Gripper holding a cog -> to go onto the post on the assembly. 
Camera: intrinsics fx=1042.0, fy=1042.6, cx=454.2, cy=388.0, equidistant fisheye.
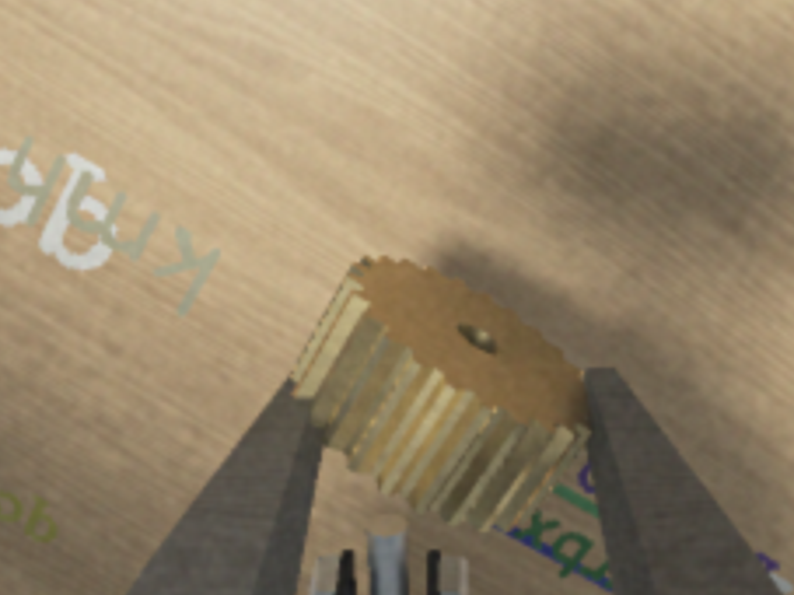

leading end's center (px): (418, 434)
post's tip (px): (386, 524)
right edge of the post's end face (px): (407, 524)
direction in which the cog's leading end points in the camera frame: [-0.50, 0.78, 0.38]
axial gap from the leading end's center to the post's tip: 16.5 mm
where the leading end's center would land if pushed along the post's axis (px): (419, 525)

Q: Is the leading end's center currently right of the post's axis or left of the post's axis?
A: right

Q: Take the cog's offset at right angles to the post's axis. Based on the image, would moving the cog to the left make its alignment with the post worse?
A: No
